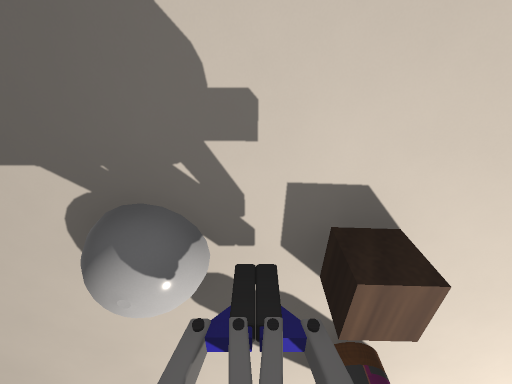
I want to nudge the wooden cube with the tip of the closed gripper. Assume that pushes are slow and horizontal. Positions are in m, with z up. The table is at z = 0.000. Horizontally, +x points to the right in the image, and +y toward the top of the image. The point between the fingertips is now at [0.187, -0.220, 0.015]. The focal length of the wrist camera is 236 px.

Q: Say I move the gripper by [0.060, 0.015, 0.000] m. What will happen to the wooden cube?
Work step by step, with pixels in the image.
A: The push goes from [255, 272] to [382, 250].
In the image, it goes mostly right.
The center of mass is at [371, 280]. Projected to the push's height, it's at [368, 275].
The push's line passes above the center of mass.
Pushing right, above the center of mass, turns it clockwise.
Answer: It slides, and turns clockwise by about 55° (seen from above).
